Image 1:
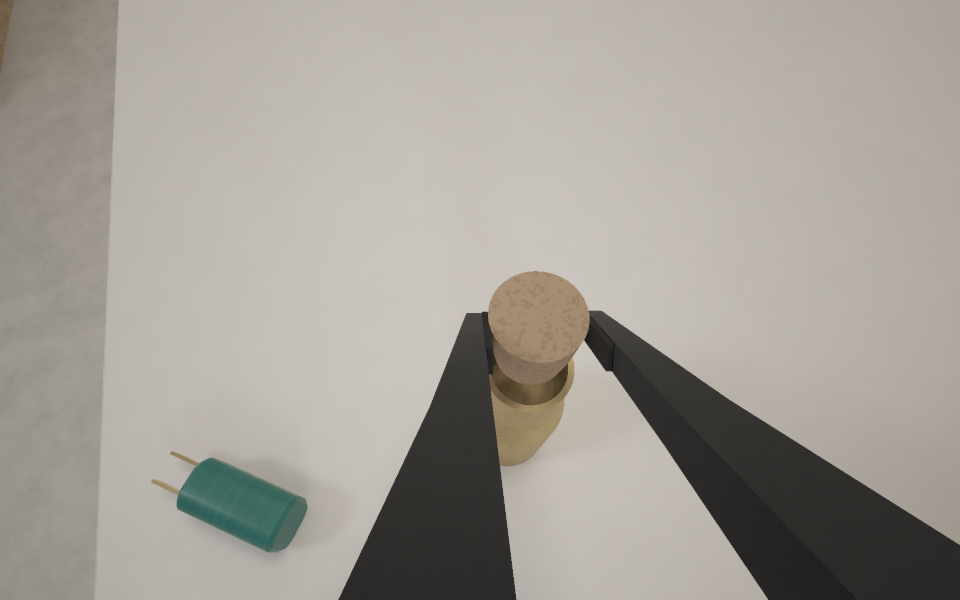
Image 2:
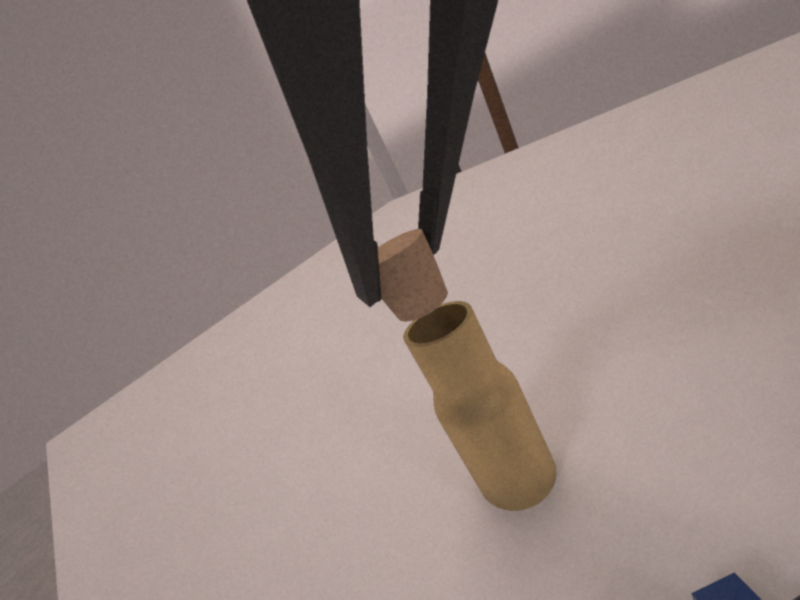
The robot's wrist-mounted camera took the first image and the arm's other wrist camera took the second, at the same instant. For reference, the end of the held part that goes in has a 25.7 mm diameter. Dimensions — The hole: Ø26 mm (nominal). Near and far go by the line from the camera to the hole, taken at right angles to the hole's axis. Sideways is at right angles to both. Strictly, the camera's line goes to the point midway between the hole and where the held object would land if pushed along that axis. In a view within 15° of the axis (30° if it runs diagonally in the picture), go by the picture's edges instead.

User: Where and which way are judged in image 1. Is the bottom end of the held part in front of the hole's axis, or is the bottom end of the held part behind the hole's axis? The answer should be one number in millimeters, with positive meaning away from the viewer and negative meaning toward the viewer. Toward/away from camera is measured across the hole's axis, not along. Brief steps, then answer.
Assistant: Image 1: bottom at [529, 350], hole at [528, 366]
Image 2: bottom at [422, 304], hole at [436, 322]
Let g be the gap along the axis, d the offset away from image 1's camera, and s the offset to the right in image 1
s ≈ -1.5 mm
In image 1 it looks 4.7 mm out along the axis: 0.34 g + 0.94 d + 0.01 s = 4.7
In image 2 it looks 9.1 mm out along the axis: 0.9 g + 0.44 d + 0.06 s = 9.1
Solving: g = 9.4 mm, d = 1.6 mm
So: 1.6
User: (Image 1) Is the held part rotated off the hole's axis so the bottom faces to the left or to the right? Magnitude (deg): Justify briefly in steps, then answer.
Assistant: Bottom at [529, 350]
20 mm back along its center line: [536, 323]
If it were straight, that would be at [538, 325]
The difference has a component of 2.8 px to the left
At about 3.62 px/mm, that's 2.8 / 3.62 = 0.8 mm
Its rear end leans asin(0.8 / 20) = 2° that way, so its bottom points to the right
So: 2° right
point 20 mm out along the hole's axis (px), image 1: [537, 344]
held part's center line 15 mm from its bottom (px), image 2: [403, 272]
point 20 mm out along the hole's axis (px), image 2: [414, 280]
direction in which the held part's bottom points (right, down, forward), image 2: [0.49, 0.80, 0.34]
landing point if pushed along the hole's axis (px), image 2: [432, 323]
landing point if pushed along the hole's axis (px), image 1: [526, 360]
